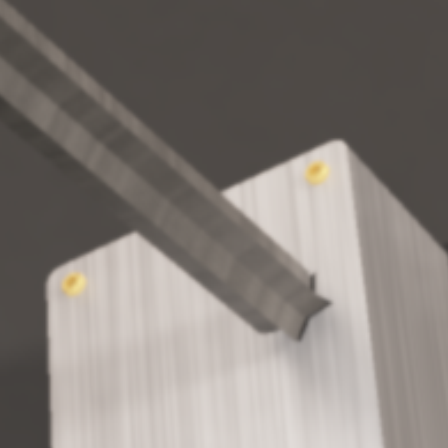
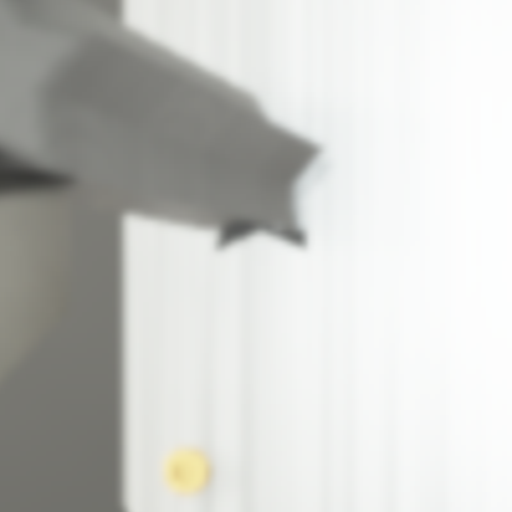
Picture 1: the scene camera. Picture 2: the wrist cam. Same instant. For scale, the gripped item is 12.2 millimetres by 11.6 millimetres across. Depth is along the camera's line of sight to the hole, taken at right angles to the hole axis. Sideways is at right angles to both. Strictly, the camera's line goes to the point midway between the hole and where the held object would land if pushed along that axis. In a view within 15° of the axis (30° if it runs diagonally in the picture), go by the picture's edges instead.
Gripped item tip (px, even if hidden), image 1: (293, 309)
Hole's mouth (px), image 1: (296, 308)
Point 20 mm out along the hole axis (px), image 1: (221, 237)
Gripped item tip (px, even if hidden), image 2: (255, 171)
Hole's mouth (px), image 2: (261, 187)
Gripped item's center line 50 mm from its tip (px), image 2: (130, 125)
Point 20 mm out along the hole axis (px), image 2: (216, 186)
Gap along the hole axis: 1.5 mm
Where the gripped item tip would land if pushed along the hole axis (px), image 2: (258, 171)
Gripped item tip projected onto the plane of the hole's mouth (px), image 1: (298, 314)
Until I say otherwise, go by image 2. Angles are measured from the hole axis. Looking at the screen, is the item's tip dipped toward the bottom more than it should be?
Yes
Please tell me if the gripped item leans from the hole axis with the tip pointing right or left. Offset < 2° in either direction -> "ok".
ok
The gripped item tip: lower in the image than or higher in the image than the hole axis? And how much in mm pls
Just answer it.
Higher, 1.4 mm
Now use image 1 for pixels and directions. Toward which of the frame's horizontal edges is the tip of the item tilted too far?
Toward the top edge
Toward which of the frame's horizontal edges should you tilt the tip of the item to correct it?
Toward the bottom edge
